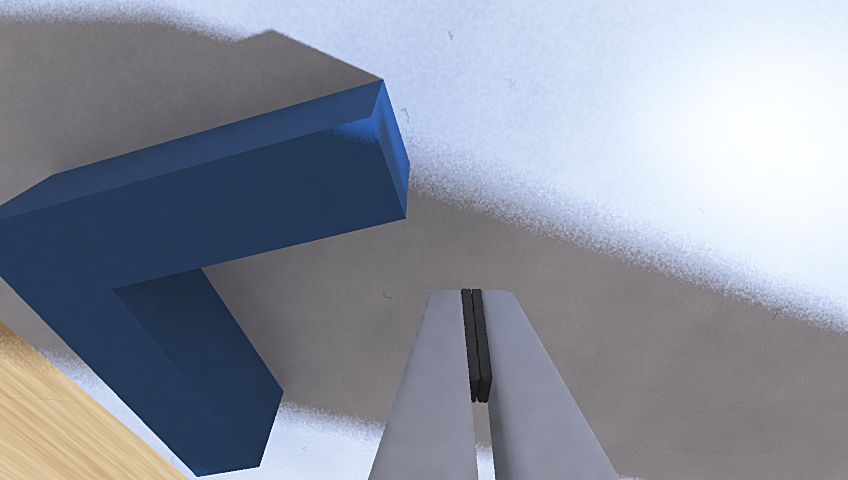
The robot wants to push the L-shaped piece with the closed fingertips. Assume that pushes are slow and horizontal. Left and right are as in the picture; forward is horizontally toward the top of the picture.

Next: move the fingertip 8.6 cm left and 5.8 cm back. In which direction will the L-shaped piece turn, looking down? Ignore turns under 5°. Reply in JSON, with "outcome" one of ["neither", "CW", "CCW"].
{"outcome": "CW"}

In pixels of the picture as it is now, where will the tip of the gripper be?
(151, 458)

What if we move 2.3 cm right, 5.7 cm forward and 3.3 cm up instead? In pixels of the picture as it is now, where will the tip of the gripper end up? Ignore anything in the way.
(832, 18)

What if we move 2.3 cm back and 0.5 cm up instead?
(466, 394)

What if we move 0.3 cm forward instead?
(470, 289)
